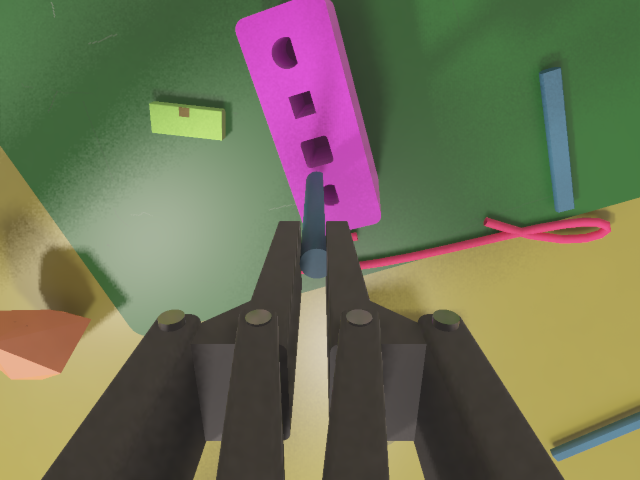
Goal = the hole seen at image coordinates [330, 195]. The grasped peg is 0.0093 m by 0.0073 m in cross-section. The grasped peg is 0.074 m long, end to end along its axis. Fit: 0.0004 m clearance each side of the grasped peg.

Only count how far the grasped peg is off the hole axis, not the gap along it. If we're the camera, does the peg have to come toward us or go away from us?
away from us

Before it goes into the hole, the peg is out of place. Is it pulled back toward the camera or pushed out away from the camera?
Pulled back

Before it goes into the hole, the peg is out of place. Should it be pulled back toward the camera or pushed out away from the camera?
Pushed out

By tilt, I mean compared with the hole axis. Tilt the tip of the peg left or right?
Right

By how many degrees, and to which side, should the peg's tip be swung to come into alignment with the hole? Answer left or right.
5 degrees, right

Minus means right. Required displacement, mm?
-7.3 mm

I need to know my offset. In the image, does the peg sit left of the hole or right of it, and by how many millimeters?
Left of it, 7.3 mm

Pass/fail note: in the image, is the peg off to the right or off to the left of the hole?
Off to the left

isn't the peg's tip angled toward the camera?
no

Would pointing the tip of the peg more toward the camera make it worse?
No

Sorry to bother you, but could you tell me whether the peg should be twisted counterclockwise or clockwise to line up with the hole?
Counterclockwise
